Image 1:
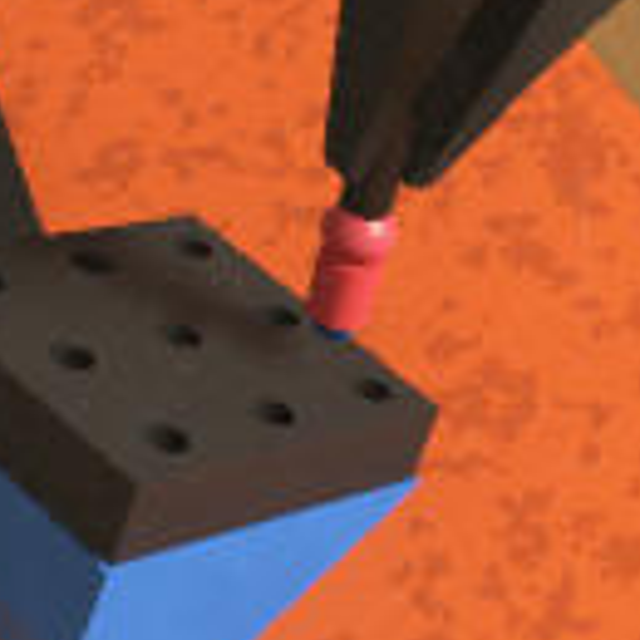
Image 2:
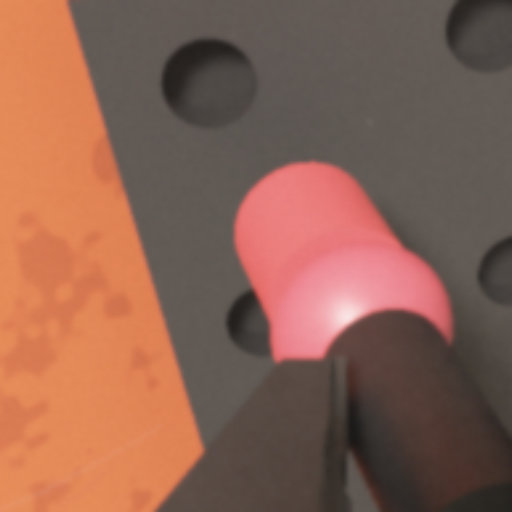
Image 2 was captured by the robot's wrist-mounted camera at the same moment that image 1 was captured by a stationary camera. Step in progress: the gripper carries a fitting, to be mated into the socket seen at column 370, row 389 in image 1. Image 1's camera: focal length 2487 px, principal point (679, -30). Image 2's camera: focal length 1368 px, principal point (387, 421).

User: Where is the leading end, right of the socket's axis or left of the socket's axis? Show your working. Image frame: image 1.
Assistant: Leading end at (331, 329), socket at (370, 389)
Gap along the axis ≈ 9.8 mm
Pushed straight in, it lands at (317, 365)
Its miss has a component of 57.7 px left
Scale that way ≈ 4.32 px/mm
Offset = 57.7 / 4.32 = 13.4 mm
So: left
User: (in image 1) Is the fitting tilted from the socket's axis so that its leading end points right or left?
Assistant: right
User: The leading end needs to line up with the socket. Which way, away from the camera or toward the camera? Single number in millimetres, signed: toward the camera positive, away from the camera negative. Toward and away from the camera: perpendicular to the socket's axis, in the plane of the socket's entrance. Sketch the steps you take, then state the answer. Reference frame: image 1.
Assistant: Image 1: leading end at (331, 329), socket at (370, 389)
Image 2: leading end at (292, 207), socket at (209, 84)
Let g be the gap along the axis, d the offset away from image 1's camera, and s the offset to the right in image 1
s ≈ -13.4 mm
In image 1 it looks 9.4 mm out along the axis: 0.89 g + 0.46 d + 0.01 s = 9.4
In image 2 it looks 8.2 mm across the axis (right is positive): -0.72 d - 0.7 s = 8.2
Solving: g = 9.9 mm, d = 1.6 mm
So: 1.6
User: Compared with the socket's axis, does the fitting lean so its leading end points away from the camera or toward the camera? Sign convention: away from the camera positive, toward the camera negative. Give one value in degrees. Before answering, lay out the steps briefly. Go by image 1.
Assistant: If it were straight, the fitting would be seen about 64° from end-on
It's seen about 55° from end-on
Its back end leans 64 - 55 = 9° toward the camera, so its leading end points away from the camera
So: 9
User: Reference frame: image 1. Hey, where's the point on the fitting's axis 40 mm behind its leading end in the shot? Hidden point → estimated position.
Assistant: (370, 186)
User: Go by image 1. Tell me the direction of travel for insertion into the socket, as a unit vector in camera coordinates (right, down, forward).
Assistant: [-0.37, 0.89, 0.27]
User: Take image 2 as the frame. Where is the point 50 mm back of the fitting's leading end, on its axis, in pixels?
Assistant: (437, 460)
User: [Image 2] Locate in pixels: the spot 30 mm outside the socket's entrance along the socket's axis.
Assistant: (218, 211)
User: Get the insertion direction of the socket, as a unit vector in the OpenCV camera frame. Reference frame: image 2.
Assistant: [-0.13, -0.60, 0.79]
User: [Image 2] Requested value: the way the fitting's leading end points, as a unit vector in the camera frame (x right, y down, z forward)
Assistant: [-0.29, -0.54, 0.79]
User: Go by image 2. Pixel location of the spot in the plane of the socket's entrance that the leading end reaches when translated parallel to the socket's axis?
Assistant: (285, 168)
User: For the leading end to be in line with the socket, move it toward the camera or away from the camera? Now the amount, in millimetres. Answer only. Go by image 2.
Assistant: toward, 11.2 mm
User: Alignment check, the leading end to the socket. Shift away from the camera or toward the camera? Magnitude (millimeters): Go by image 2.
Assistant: toward, 11.2 mm
